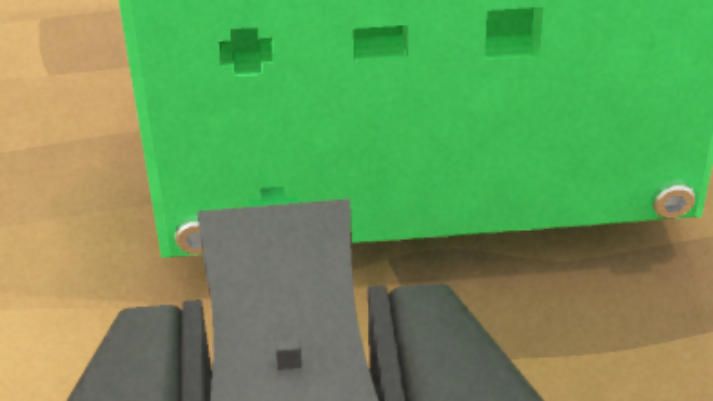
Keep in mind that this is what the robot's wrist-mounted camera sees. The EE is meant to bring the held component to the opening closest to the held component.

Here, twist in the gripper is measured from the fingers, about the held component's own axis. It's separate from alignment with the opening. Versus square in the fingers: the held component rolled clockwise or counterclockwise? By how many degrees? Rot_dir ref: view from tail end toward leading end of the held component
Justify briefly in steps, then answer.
Across its leading end, its midline runs from [248, 209] to [298, 205]
Square in the fingers, that would run from [248, 209] to [298, 205]
So it's rolled about 0°
Answer: 0 degrees
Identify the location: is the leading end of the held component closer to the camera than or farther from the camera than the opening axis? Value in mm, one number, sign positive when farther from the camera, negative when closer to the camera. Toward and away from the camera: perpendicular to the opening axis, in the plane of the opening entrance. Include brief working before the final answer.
Leading end at [273, 207], opening at [246, 52]
Gap along the axis ≈ 24.7 mm
Pushed straight in, it lands at [263, 81]
Its miss has a component of 30.3 px farther from the camera
Scale that way ≈ 7.07 px/mm
Offset = 30.3 / 7.07 = 4.3 mm
Answer: 4.3
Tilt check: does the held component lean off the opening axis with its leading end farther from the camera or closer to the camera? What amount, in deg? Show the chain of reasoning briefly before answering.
If it were straight, the held component would be seen about 39° from end-on
It's seen about 34° from end-on
Its tail end leans 39 - 34 = 5° closer to the camera, so its leading end points farther from the camera
Answer: farther, 5 degrees
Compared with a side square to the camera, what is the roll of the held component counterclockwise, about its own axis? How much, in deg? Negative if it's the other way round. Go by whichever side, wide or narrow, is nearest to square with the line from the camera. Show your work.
Across its leading end, its midline runs from [248, 209] to [298, 205]
Square to the camera, that would run from [248, 209] to [298, 204]
So it's rolled about 1° clockwise
Answer: -1
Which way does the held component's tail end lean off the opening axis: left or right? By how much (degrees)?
right, 1 degree
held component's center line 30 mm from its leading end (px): [291, 388]
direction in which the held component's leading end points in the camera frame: [-0.10, -0.66, 0.74]
